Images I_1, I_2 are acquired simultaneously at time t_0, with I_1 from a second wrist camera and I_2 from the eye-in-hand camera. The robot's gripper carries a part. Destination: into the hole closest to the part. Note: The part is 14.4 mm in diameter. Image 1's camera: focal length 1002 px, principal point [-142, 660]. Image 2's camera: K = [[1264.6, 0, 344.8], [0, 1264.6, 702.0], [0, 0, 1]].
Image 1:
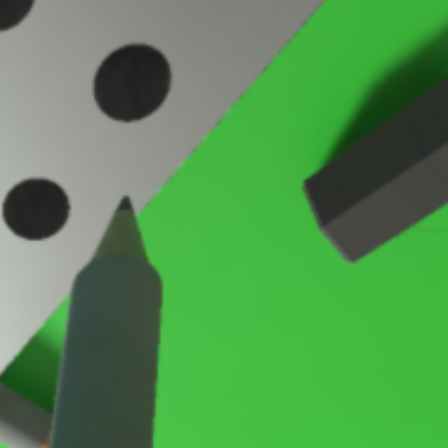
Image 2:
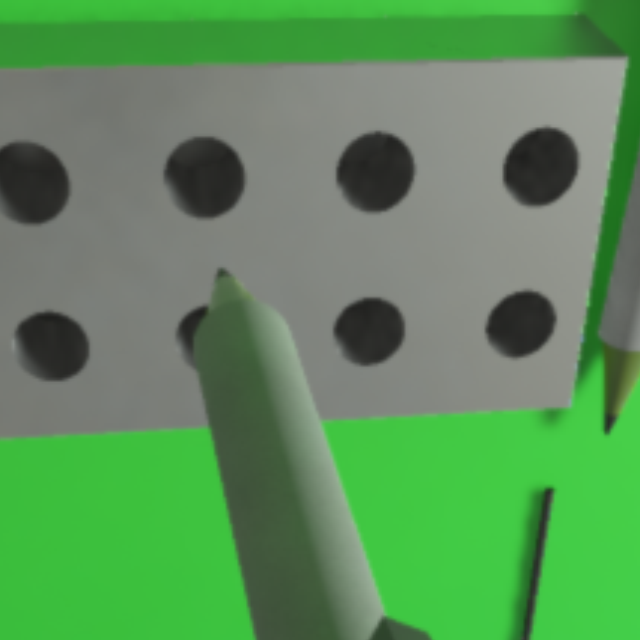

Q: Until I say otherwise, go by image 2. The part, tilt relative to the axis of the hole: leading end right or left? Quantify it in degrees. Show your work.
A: Leading end at [221, 271]
50 mm back along its center line: [267, 436]
If it were straight, that would be at [252, 435]
The difference has a component of 14.7 px right
At about 7.65 px/mm, that's 14.7 / 7.65 = 1.9 mm
Its back end leans asin(1.9 / 50) = 2° that way, so its leading end points left
Answer: Left, 2°

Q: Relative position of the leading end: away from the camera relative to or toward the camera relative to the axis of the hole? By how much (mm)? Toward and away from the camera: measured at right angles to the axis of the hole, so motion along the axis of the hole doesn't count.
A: 0.0 mm

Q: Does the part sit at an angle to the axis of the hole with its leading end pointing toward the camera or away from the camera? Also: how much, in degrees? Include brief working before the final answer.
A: If it were straight, the part would be seen about 24° from end-on
It's seen about 25° from end-on
Its back end leans 25 - 24 = 1° away from the camera, so its leading end points toward the camera
Answer: Toward, 1°
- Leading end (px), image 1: [125, 199]
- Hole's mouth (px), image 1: [131, 83]
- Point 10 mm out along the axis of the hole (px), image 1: [130, 110]
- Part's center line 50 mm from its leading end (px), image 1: [105, 401]
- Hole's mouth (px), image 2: [204, 178]
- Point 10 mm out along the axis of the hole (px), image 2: [208, 199]
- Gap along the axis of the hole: 39.6 mm
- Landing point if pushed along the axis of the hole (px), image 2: [204, 178]
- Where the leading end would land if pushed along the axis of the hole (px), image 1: [132, 83]
